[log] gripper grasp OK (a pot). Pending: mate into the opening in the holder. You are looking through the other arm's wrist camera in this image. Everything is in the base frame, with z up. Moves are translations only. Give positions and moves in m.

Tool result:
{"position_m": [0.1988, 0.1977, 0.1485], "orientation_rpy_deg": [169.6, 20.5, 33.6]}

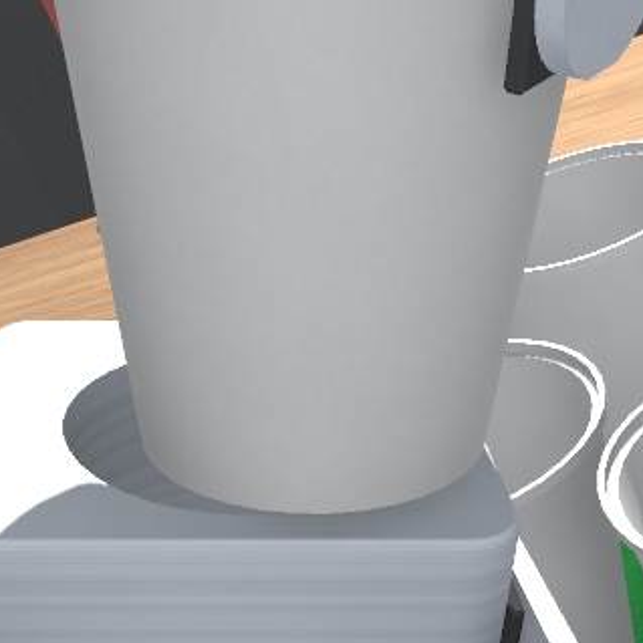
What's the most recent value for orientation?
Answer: [169.6, 20.5, 33.6]
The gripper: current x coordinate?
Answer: 0.1988
